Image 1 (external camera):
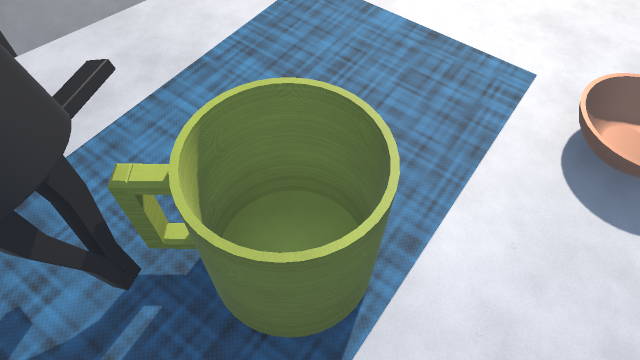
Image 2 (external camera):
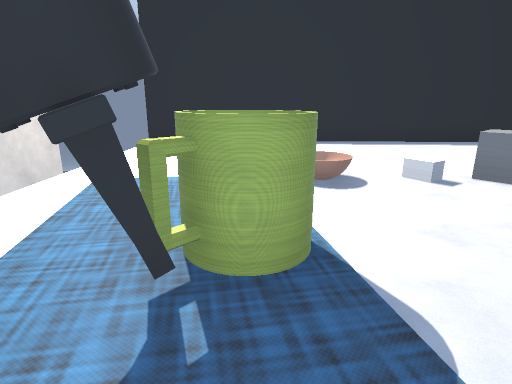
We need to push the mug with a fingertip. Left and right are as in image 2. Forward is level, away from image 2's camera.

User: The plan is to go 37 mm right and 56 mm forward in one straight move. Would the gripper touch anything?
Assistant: Yes
